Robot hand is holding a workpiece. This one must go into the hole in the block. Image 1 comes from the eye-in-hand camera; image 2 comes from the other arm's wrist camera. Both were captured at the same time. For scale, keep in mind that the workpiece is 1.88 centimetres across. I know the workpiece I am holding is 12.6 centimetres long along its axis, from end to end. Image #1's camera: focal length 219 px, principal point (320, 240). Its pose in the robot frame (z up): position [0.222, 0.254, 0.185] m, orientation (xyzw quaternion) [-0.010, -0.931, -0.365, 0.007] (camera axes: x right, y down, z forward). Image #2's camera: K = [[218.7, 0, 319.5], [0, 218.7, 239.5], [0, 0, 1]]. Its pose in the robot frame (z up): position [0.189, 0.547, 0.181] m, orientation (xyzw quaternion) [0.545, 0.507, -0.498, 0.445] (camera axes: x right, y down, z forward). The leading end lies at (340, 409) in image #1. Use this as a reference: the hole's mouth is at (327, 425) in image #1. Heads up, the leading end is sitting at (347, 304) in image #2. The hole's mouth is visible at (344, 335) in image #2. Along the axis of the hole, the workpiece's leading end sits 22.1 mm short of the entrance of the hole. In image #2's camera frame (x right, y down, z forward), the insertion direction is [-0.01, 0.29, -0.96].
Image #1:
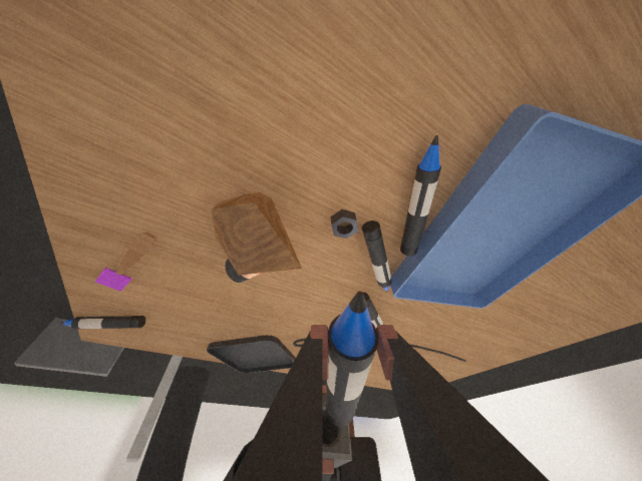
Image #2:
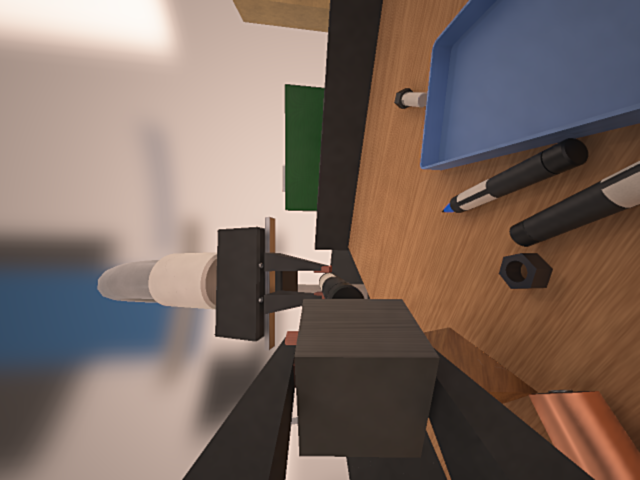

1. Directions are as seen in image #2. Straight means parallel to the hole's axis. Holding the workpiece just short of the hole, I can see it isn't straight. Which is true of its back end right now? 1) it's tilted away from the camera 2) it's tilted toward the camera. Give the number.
1
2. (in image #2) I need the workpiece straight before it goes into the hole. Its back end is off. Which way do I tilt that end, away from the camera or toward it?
Toward the camera.
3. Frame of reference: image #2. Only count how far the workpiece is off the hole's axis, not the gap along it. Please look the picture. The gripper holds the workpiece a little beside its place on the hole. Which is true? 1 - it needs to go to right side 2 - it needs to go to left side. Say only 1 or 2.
2
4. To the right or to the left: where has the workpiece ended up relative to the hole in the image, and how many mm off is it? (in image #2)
To the right, 4 mm
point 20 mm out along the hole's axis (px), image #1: (338, 416)
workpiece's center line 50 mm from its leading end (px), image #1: (344, 382)
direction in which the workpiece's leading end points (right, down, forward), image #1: [0.01, 0.77, 0.64]
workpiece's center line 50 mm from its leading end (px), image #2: (335, 289)
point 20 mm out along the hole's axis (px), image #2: (340, 307)
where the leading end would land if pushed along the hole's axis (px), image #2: (353, 334)
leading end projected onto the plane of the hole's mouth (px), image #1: (327, 419)
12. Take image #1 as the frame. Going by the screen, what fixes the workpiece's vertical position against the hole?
Bring it lower
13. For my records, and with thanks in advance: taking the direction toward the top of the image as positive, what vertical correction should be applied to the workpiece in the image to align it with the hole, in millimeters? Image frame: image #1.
-4 mm
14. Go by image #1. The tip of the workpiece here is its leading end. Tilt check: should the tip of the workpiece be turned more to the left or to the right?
left
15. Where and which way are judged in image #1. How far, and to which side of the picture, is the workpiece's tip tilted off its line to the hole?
21.5° to the right
